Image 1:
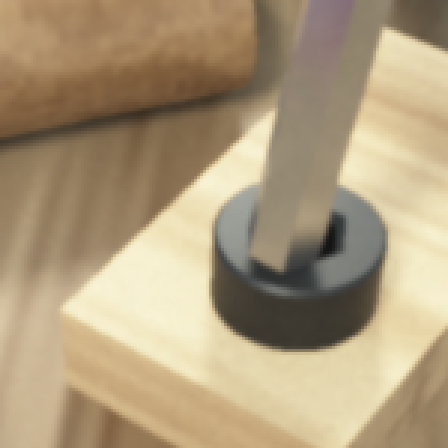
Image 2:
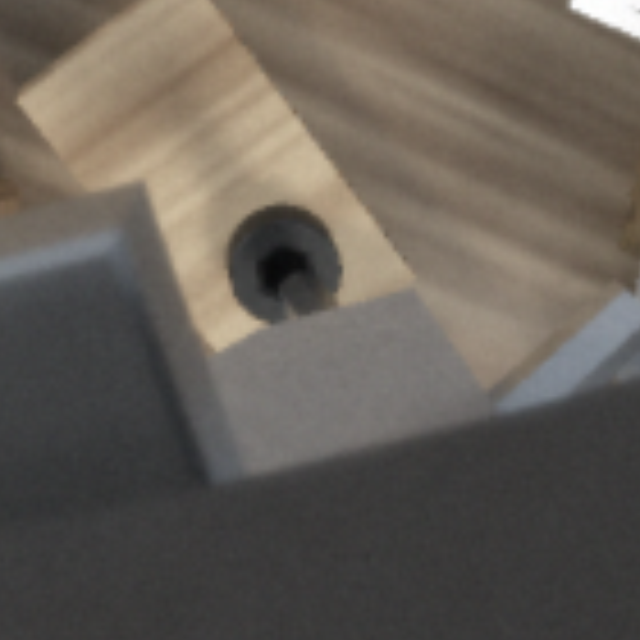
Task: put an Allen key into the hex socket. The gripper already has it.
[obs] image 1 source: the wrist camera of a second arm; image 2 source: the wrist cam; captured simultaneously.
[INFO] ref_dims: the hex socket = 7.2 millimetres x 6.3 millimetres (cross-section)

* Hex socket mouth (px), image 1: (300, 230)
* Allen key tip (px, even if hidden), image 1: (280, 247)
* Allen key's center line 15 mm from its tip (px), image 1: (317, 110)
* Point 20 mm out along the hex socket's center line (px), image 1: (322, 34)
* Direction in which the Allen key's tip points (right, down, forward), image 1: [-0.10, 0.59, 0.80]
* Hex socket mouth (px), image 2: (286, 274)
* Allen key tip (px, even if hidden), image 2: (300, 293)
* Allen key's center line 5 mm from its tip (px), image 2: (307, 302)
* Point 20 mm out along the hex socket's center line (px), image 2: (302, 328)
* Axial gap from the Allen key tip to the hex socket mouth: 0 mm
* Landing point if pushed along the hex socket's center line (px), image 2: (300, 291)
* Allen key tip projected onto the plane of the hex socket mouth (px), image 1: (280, 251)
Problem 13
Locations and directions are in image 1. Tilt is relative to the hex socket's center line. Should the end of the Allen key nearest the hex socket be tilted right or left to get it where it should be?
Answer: right
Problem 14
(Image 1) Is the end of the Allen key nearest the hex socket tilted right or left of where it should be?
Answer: left
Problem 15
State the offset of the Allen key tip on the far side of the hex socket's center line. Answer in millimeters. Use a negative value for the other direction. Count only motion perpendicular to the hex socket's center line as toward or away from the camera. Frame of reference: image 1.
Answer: -3
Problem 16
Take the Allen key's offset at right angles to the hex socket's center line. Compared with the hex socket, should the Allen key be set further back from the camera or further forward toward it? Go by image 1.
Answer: Further back
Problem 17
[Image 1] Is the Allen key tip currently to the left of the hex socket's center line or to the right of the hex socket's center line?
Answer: Left
